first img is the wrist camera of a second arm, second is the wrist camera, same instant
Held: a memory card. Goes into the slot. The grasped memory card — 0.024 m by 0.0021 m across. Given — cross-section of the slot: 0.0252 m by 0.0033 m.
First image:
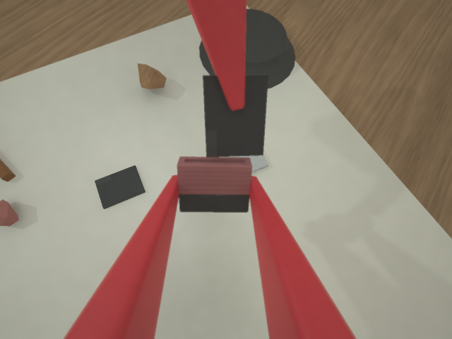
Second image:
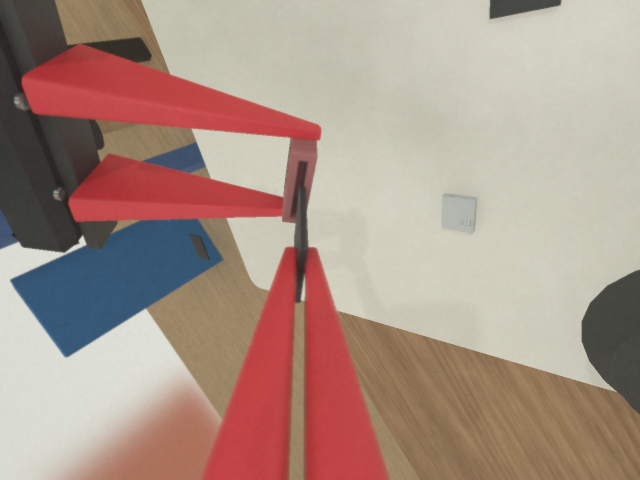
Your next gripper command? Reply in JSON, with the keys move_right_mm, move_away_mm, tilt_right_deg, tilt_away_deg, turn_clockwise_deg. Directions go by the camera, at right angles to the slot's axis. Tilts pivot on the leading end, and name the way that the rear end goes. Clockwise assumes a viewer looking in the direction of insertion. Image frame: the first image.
{"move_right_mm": -8.3, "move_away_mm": -1.9, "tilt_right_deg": 2, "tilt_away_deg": -1, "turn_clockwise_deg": 2}
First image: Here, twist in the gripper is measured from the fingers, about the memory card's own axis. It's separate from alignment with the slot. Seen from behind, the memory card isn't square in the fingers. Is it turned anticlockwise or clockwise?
clockwise
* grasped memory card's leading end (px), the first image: (234, 155)
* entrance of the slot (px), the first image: (214, 160)
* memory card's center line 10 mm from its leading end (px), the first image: (235, 132)
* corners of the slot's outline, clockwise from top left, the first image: (185, 158), (244, 159), (245, 162), (184, 162)
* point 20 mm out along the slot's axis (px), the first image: (215, 113)
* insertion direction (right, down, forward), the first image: [-0.03, 0.89, 0.45]
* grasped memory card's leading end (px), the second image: (299, 213)
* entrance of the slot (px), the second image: (298, 191)
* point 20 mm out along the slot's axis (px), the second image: (297, 229)
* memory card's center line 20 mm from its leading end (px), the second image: (300, 250)
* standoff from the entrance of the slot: 1.9 mm
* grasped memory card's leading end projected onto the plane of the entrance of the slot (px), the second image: (299, 210)
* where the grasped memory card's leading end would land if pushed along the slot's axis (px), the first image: (234, 159)
